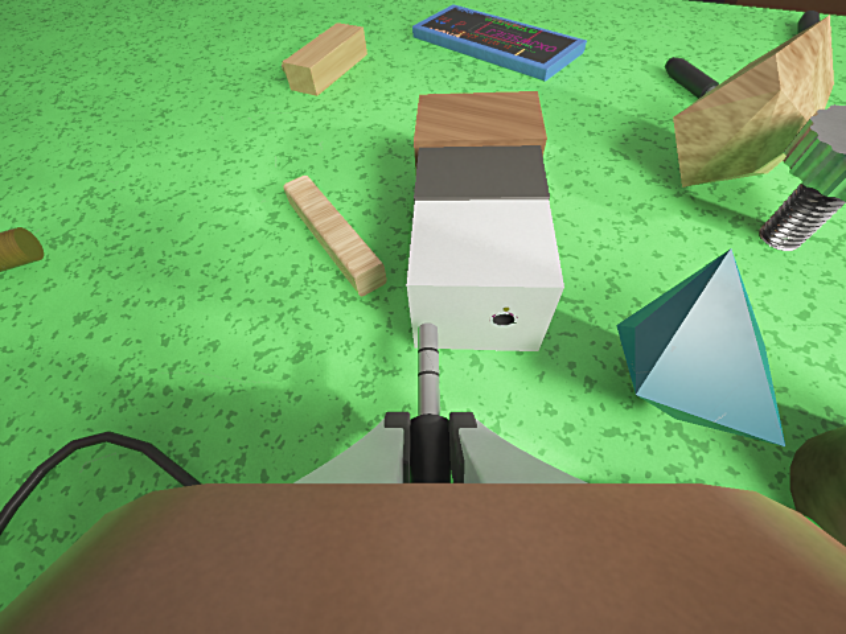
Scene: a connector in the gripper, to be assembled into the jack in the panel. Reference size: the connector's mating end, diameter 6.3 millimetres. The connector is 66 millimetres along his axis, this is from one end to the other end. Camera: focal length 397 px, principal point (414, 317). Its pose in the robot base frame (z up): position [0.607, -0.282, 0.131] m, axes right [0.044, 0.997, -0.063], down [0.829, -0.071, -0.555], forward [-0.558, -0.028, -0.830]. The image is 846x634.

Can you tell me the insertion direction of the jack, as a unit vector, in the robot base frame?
[-0.99, 0.11, 0.00]
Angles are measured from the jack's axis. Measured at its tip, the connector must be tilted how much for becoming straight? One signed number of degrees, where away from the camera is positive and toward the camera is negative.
+2°
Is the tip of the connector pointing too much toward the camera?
Yes
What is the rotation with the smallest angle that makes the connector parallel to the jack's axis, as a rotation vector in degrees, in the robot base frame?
[0, -2, -4]
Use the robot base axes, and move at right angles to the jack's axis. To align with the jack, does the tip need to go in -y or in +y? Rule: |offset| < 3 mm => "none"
+y
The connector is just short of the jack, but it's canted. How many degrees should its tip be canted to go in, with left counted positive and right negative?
-4°
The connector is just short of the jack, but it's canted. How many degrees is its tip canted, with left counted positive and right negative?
+4°
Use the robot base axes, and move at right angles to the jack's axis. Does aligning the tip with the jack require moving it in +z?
no
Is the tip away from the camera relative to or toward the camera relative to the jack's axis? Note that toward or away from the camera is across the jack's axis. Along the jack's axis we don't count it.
toward
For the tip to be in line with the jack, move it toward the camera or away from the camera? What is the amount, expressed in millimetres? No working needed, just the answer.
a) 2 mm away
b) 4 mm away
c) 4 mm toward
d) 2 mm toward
b
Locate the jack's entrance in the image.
(503, 319)
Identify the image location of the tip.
(427, 326)
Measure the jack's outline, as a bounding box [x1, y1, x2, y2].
[492, 313, 514, 325]
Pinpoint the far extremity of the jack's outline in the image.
(502, 325)
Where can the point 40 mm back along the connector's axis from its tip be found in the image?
(430, 458)
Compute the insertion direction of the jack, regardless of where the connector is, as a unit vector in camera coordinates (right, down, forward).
[0.07, -0.83, 0.55]
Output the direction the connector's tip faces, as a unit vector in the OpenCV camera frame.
[0.00, -0.85, 0.53]
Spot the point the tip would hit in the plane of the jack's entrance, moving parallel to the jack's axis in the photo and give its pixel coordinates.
(428, 312)
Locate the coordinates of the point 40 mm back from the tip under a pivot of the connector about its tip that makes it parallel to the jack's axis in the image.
(419, 457)
